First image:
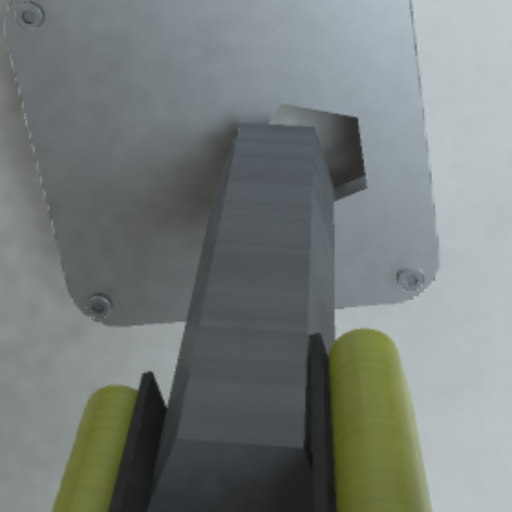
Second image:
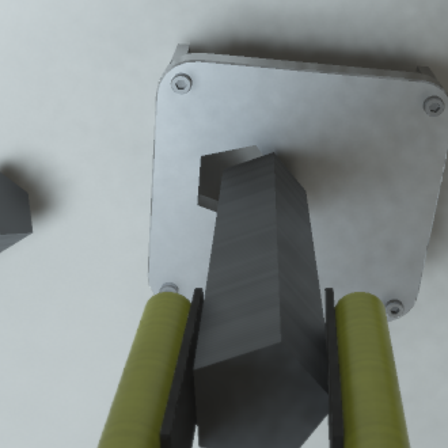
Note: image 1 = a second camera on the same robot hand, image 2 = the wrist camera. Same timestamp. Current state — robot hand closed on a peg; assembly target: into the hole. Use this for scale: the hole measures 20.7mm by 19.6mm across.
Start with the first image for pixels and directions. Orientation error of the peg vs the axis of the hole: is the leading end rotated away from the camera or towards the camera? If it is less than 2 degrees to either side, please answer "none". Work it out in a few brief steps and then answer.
If it were straight, the peg would be seen about 25° from end-on
It's seen about 30° from end-on
Its rear end leans 30 - 25 = 5° away from the camera, so its leading end points towards the camera
=> Towards
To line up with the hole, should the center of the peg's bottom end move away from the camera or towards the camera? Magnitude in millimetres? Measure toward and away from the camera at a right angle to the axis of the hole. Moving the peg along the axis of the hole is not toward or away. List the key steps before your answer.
The first image: leading end at (275, 169), hole at (309, 158)
The second image: leading end at (261, 192), hole at (237, 184)
Let g be the gap along the axis, d the offset away from the first image's camera, and s the offset to the right in the first image
s ≈ -5.3 mm
In the first image it looks 2.2 mm out along the axis: 0.41 g + 0.91 d + 0.04 s = 2.2
In the second image it looks 1.5 mm out along the axis: 0.5 g - 0.83 d - 0.24 s = 1.5
Solving: g = 2.8 mm, d = 1.4 mm
=> 1.4 mm towards
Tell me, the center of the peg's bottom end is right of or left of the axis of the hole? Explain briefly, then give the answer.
Leading end at (275, 169), hole at (309, 158)
Gap along the axis ≈ 2.8 mm
Pushed straight in, it lands at (276, 162)
Its miss has a component of 32.1 px left
Scale that way ≈ 6.01 px/mm
Offset = 32.1 / 6.01 = 5.3 mm
=> Left
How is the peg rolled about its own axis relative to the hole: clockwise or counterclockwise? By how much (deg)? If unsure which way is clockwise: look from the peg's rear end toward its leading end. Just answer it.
7 degrees counterclockwise
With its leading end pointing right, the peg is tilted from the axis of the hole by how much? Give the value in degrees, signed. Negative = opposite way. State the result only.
-2
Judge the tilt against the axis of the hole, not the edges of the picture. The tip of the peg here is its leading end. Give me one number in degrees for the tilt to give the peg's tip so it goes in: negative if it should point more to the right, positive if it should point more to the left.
-2°
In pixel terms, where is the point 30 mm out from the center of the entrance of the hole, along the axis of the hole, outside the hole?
(301, 251)
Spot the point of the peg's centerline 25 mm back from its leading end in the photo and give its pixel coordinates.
(265, 260)
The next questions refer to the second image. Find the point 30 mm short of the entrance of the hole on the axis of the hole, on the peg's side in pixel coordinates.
(230, 265)
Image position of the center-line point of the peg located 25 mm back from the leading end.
(260, 249)
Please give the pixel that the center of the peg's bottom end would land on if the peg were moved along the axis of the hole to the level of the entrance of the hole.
(261, 186)
